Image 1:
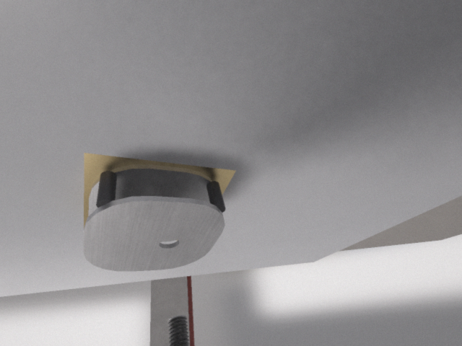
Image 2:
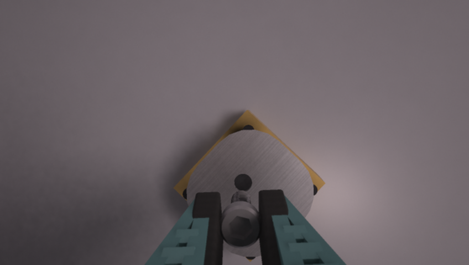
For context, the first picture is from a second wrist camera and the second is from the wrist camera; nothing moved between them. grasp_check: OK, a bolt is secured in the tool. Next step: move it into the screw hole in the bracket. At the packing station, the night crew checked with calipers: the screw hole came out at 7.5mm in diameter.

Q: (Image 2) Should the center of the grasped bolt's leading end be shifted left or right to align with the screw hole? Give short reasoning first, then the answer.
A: Tip at [241, 199], screw hole at [243, 182]
Gap along the axis ≈ 25.9 mm
Pushed straight in, it lands at [241, 183]
Its miss has a component of 1.7 px left
Scale that way ≈ 2.41 px/mm
Offset = 1.7 / 2.41 = 0.7 mm
Answer: Right
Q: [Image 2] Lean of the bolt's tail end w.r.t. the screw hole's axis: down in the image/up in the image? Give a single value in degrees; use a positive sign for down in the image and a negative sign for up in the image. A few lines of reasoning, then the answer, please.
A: Tip at [241, 199]
20 mm back along its center line: [240, 222]
If it were straight, that would be at [240, 222]
The difference has a component of 0.1 px up in the image
At about 4.41 px/mm, that's 0.1 / 4.41 = 0.0 mm
Its tail end leans asin(0.0 / 20) = 0° that way
Answer: 0
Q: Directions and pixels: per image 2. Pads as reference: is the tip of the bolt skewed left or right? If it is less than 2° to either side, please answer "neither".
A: neither
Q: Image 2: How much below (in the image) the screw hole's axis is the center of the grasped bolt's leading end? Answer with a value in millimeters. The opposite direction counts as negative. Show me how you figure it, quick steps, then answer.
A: Tip at [241, 199], screw hole at [243, 182]
Gap along the axis ≈ 25.9 mm
Pushed straight in, it lands at [241, 183]
Its miss has a component of 0.4 px down in the image
Scale that way ≈ 2.41 px/mm
Offset = 0.4 / 2.41 = 0.2 mm
Answer: 0.2
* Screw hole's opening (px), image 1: [169, 243]
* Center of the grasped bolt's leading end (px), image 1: [177, 318]
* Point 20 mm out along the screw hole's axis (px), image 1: [173, 299]
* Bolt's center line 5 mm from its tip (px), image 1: [178, 336]
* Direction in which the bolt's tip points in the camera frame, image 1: [-0.21, -0.73, 0.65]
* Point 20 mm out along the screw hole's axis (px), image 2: [243, 194]
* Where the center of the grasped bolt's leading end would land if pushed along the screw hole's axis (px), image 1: [170, 242]
